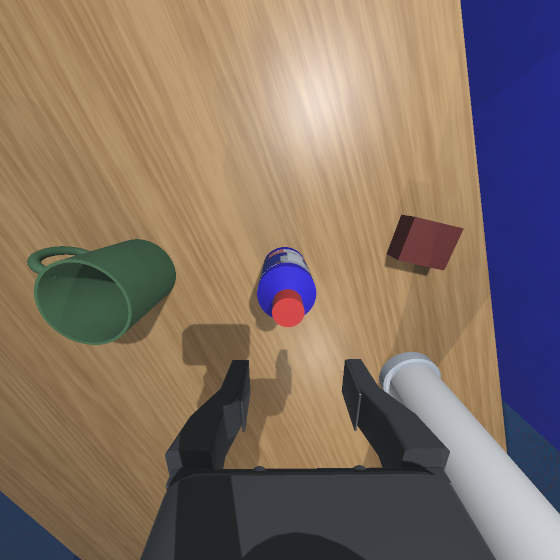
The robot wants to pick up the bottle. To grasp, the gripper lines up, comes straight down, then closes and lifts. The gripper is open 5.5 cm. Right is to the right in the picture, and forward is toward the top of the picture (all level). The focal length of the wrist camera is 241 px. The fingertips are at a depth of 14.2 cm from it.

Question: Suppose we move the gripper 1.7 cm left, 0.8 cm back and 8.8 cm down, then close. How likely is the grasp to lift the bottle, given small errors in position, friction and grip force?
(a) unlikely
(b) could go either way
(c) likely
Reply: b
